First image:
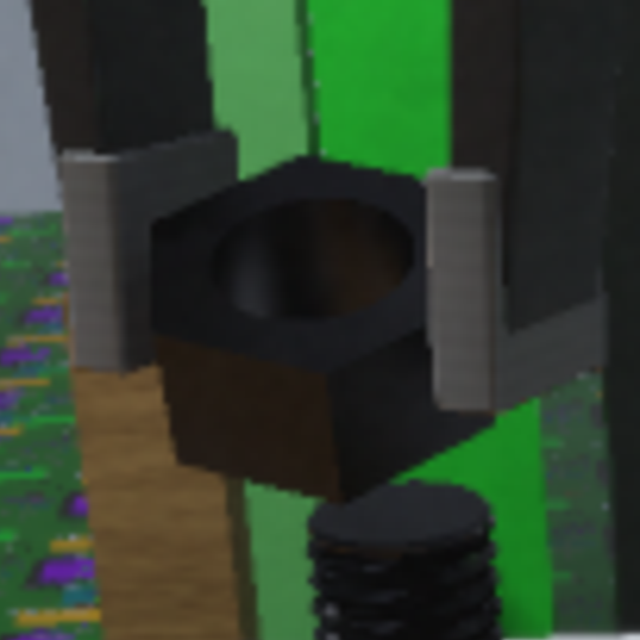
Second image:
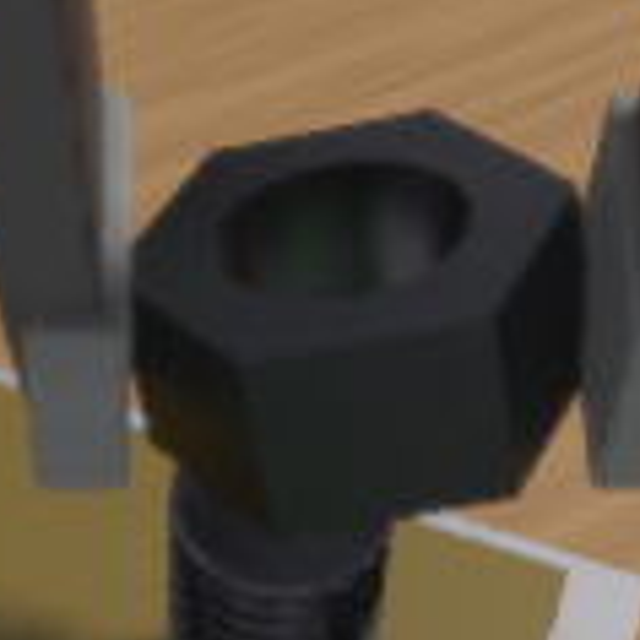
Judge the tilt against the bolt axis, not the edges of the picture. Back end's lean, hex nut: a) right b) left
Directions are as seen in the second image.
b
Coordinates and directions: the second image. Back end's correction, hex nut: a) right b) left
a
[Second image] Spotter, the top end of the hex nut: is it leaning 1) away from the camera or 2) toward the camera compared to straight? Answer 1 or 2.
1
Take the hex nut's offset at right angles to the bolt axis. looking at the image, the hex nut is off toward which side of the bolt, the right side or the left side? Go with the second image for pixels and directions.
the right side
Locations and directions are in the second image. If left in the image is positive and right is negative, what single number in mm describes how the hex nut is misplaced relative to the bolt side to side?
-6.8 mm
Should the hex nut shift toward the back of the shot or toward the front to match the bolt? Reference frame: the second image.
Toward the front
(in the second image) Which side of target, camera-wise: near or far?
Far.
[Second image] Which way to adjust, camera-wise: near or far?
Near.
